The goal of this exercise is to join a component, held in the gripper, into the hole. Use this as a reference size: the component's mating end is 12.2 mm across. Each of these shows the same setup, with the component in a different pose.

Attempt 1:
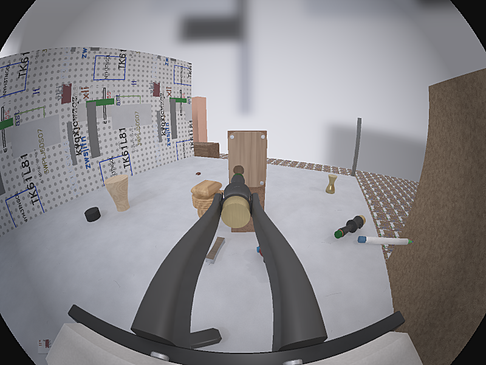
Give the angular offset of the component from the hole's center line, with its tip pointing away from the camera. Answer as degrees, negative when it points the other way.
0
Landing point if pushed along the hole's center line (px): (238, 170)
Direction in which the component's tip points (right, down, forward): [0.00, -0.35, 0.94]
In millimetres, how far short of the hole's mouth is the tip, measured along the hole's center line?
Unclear at this size: roughly 21 to 43 mm. A closer look would settle it.

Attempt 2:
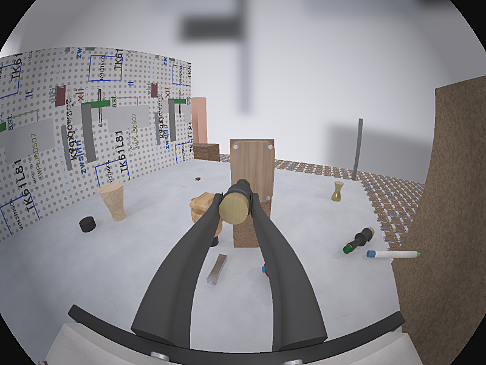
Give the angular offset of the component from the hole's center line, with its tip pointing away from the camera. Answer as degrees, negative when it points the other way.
9
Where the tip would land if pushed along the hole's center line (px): (244, 184)
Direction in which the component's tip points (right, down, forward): [0.10, -0.20, 0.97]
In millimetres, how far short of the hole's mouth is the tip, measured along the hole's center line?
Unclear at this size: roughly 0 to 15 mm. A closer look would settle it.
